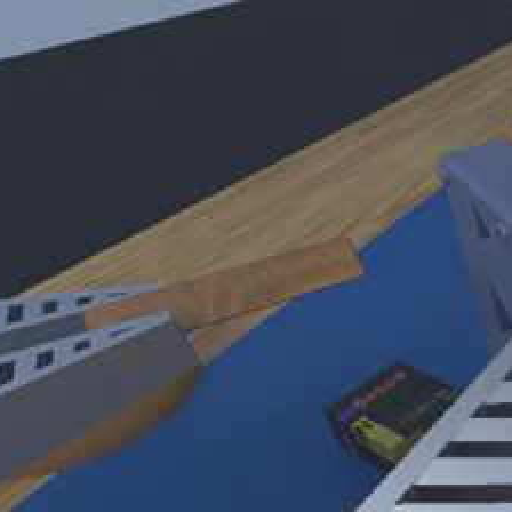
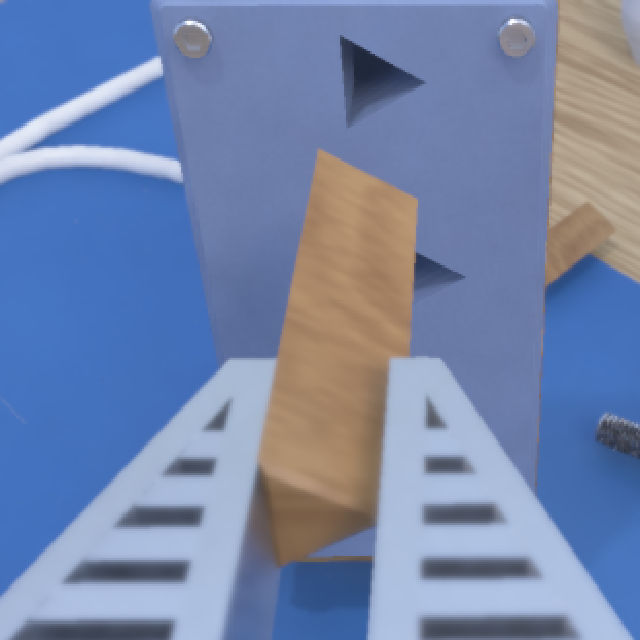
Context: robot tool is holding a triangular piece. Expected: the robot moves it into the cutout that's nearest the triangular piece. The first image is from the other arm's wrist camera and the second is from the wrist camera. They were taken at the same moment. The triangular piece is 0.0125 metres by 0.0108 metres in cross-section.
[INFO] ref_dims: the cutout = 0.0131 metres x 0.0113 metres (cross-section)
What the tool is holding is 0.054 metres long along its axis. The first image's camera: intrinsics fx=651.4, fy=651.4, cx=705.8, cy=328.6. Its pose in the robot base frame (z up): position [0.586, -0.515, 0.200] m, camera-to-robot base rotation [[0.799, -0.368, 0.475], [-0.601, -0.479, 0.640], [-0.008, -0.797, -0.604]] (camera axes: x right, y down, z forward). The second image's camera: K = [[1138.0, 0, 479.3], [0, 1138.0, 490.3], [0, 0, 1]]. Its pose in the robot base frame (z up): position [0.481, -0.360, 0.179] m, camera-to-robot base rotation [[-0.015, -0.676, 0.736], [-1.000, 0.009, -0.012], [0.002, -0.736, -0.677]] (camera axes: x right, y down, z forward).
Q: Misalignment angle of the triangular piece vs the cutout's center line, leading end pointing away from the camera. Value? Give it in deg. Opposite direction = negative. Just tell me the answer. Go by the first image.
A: 0
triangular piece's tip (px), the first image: (360, 261)
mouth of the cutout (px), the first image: (480, 225)
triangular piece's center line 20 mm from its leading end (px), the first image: (272, 288)
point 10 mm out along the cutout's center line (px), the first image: (445, 235)
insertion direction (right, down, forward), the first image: [0.80, -0.37, 0.47]
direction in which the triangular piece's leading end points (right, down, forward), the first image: [0.80, -0.37, 0.47]
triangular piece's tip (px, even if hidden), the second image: (355, 196)
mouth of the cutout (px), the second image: (370, 83)
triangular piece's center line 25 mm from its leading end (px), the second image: (338, 319)
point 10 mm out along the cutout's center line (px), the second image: (366, 114)
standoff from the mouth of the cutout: 31.8 mm
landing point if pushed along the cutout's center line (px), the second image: (370, 83)
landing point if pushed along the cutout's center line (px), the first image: (480, 225)
